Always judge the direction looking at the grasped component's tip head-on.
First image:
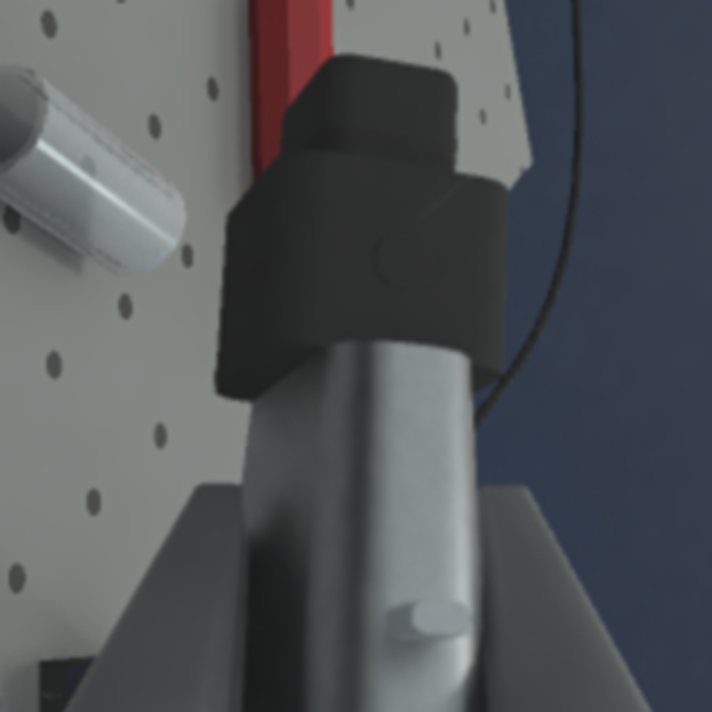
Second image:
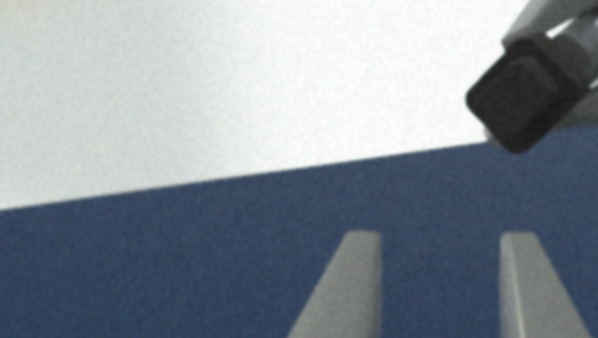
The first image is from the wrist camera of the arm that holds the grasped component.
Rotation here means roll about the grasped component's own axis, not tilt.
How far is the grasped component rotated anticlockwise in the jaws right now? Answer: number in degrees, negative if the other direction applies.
18
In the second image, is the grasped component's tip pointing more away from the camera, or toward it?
Toward
